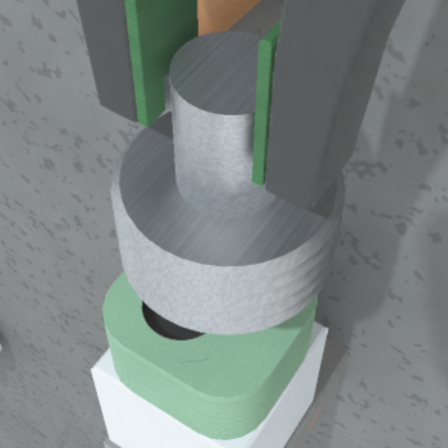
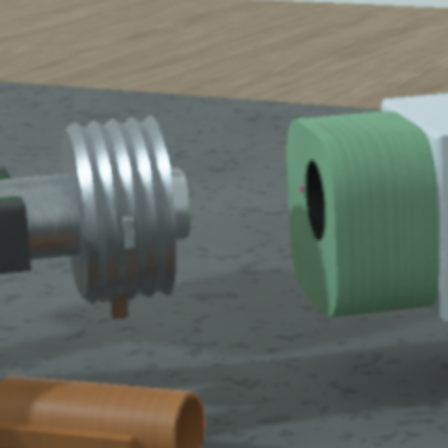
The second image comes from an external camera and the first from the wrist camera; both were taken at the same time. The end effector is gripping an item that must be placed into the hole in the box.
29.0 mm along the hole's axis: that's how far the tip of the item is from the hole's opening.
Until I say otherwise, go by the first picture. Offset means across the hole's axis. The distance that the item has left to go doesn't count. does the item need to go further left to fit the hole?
yes
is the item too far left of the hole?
no
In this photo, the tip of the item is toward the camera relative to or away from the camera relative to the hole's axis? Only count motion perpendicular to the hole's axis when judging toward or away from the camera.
toward
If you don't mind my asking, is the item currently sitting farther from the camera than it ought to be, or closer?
closer
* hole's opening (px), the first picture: (182, 304)
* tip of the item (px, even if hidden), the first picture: (228, 256)
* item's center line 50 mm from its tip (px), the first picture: (231, 78)
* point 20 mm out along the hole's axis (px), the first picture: (179, 256)
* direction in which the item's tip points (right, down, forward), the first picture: [-0.06, 0.62, 0.78]
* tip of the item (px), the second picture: (183, 203)
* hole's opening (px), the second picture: (315, 200)
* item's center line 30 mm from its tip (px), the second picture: (56, 216)
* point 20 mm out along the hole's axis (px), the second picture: (231, 208)
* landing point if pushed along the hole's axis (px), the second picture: (302, 192)
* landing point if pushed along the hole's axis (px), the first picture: (227, 326)
